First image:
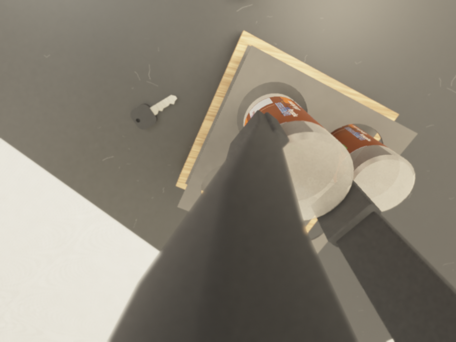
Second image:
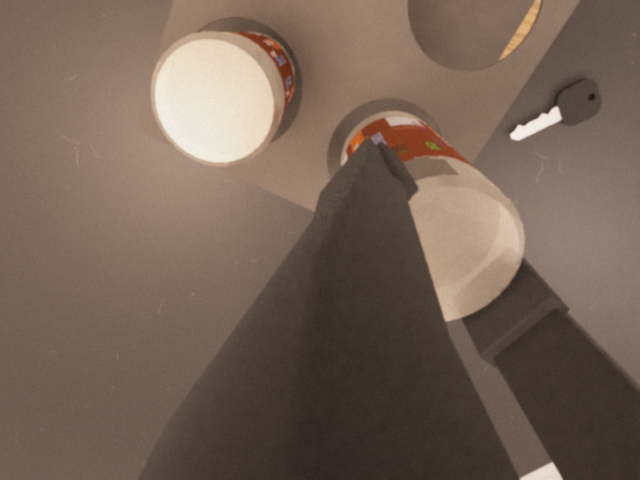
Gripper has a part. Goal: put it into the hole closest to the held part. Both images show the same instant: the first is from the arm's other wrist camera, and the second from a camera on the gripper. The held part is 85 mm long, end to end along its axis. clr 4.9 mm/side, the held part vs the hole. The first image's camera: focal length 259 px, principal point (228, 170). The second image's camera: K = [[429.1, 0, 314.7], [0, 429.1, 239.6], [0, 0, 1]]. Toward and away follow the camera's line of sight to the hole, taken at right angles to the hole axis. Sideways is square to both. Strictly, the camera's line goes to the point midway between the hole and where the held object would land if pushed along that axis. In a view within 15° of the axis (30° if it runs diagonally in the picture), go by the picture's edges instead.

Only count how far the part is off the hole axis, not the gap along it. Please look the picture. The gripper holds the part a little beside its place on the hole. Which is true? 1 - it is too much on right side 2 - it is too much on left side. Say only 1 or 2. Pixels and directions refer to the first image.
2
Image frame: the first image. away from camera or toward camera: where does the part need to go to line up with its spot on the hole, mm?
toward camera, 0.7 mm
